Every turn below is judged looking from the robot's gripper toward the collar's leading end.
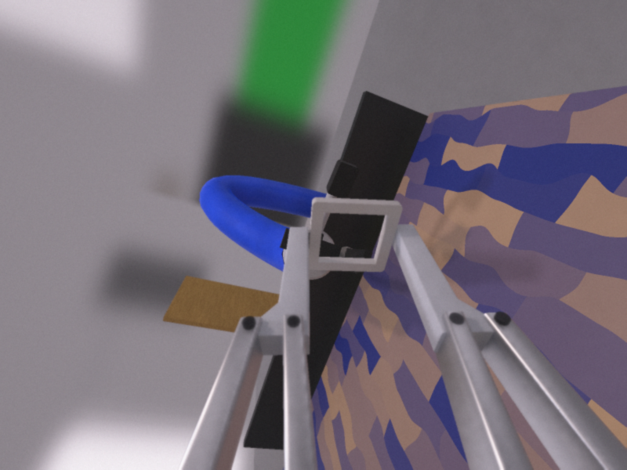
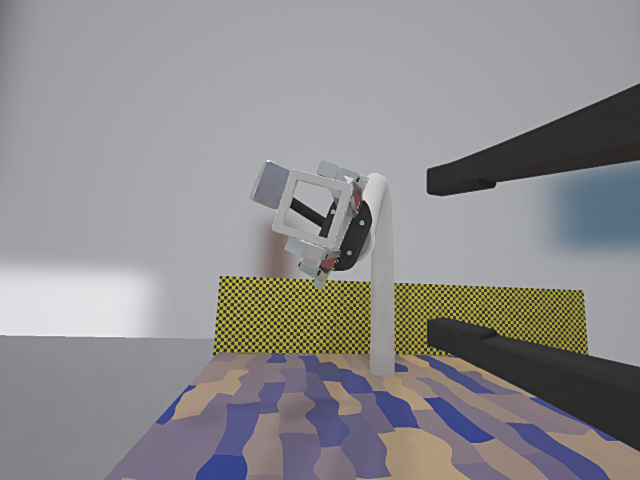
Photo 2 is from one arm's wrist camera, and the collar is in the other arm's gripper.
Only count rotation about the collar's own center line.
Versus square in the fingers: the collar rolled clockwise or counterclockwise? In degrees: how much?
clockwise, 5 degrees
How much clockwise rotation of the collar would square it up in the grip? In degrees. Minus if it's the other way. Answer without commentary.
-5
